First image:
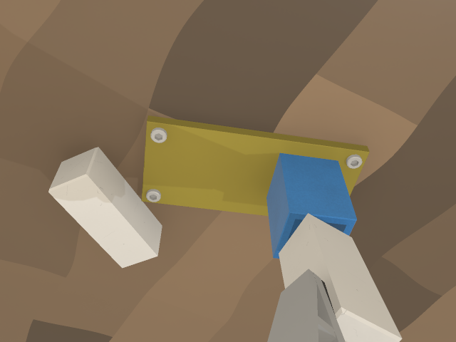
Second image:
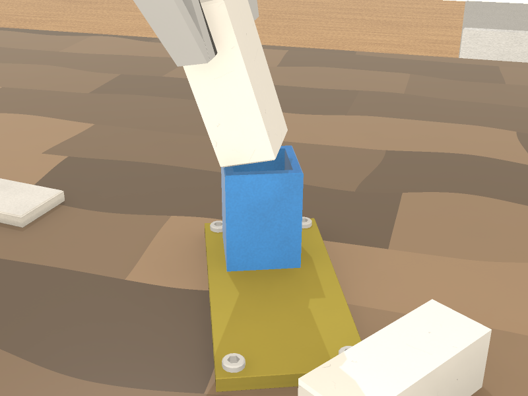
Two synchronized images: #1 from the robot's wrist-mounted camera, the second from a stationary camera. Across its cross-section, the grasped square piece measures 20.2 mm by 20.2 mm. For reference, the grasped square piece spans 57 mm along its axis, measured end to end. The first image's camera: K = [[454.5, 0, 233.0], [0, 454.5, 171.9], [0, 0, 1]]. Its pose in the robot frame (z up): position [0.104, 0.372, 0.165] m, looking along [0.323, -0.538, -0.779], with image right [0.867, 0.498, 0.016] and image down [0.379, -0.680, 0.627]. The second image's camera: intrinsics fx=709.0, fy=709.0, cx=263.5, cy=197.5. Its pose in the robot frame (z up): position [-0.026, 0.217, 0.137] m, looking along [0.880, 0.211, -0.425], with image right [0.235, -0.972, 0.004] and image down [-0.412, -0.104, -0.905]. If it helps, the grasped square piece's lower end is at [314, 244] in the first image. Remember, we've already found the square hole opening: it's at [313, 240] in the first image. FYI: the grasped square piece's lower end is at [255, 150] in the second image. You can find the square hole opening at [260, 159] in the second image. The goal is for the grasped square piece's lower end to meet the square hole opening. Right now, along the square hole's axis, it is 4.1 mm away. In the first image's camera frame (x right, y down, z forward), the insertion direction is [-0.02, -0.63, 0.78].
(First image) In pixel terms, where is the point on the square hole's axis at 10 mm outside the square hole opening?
[317, 259]
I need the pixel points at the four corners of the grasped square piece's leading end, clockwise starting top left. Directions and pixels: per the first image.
[308, 214], [348, 237], [320, 272], [281, 251]
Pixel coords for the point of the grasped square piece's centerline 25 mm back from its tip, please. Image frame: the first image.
[327, 282]
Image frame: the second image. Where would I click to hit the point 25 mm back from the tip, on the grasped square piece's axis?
[233, 85]
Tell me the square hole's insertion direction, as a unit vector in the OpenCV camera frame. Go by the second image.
[0.00, 0.91, 0.42]
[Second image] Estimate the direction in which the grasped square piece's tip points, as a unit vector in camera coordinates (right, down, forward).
[0.28, 0.82, 0.49]
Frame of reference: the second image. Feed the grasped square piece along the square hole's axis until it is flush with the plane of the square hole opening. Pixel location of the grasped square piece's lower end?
[255, 160]
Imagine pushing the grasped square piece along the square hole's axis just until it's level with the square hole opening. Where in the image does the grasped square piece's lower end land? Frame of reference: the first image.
[313, 236]
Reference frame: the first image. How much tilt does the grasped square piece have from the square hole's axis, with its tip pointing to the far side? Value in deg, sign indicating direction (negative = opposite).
+17
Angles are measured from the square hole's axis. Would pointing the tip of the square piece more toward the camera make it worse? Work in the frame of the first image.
No
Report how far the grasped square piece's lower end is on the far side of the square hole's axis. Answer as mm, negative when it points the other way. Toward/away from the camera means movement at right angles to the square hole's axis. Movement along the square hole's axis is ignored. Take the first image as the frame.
-2.0
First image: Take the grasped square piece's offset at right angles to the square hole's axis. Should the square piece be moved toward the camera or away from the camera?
away from the camera
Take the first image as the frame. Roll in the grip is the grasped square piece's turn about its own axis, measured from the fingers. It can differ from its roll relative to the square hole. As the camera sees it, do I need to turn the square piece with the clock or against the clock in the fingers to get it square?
with
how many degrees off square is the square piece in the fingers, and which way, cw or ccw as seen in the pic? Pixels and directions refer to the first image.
12° ccw
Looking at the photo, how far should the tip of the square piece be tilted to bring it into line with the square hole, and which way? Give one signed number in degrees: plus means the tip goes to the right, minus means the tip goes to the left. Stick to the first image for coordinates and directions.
4°
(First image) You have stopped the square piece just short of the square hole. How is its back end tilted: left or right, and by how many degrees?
Right, 4°
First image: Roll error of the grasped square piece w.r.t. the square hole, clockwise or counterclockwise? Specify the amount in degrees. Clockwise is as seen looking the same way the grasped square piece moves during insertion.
21° clockwise
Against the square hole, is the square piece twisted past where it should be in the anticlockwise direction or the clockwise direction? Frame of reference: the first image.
clockwise
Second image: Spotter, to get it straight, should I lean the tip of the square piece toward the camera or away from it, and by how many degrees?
Toward the camera, 6°
